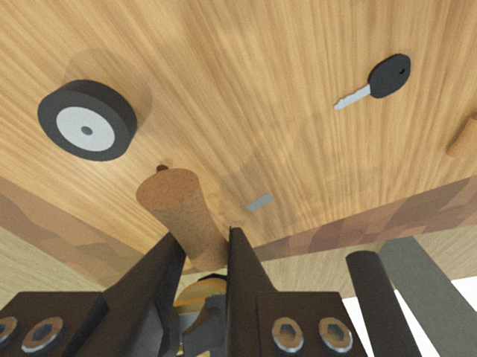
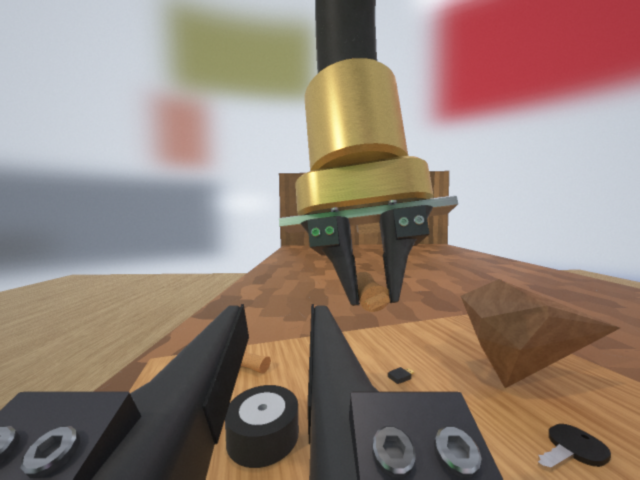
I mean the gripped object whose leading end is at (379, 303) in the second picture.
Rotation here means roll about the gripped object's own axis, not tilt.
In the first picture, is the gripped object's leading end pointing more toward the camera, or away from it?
Away
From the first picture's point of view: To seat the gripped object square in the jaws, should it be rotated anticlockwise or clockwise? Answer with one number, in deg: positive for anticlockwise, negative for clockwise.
16
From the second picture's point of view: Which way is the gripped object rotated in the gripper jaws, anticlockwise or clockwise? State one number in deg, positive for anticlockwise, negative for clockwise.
16
